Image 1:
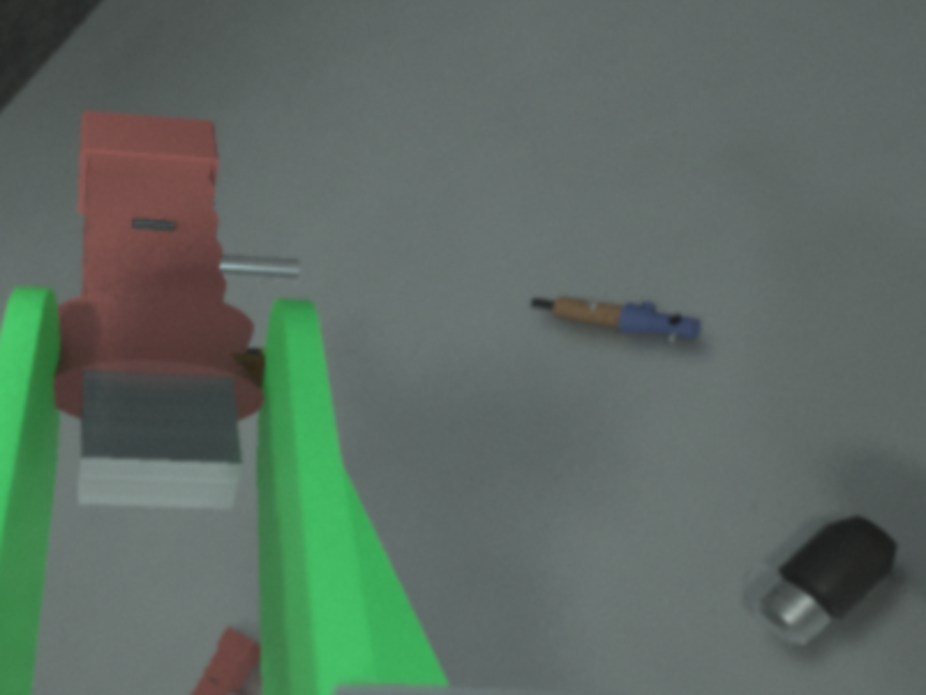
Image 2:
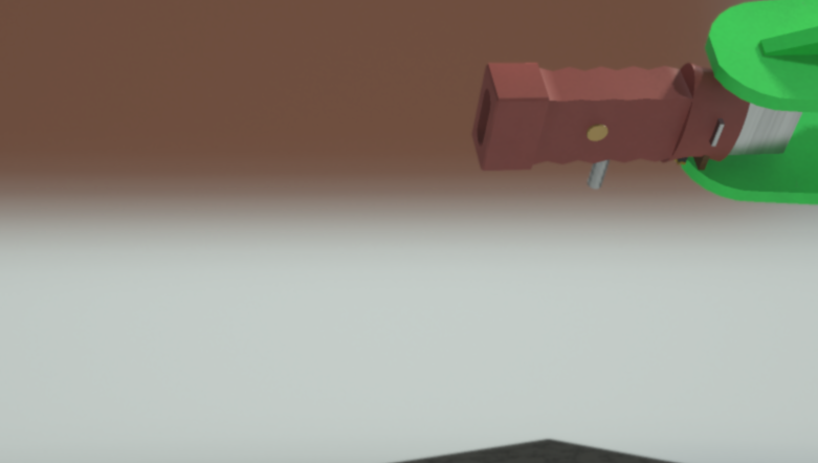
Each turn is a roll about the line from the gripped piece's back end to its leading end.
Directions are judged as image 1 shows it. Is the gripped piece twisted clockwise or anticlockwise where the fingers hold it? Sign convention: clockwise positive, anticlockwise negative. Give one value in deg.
4

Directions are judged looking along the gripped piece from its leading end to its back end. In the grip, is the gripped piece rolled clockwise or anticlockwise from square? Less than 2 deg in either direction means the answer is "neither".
anticlockwise

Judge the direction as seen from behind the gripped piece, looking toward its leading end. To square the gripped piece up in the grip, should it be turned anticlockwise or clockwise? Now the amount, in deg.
anticlockwise, 4 deg

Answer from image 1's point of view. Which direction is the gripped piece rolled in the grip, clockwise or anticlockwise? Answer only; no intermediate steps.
clockwise
